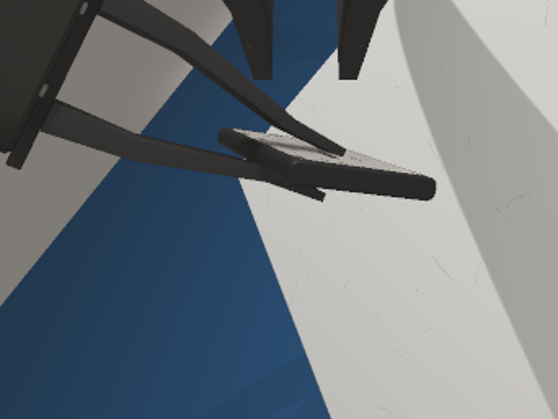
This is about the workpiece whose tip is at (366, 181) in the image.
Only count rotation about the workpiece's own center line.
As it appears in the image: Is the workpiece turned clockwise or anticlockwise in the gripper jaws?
anticlockwise
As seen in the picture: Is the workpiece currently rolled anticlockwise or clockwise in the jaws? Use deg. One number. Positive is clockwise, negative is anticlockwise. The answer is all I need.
-15.9
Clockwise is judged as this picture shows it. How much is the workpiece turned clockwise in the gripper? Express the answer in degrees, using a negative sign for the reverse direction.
-15.9
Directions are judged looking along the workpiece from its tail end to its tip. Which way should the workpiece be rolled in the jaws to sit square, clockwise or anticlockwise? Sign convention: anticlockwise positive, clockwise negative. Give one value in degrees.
+15.9
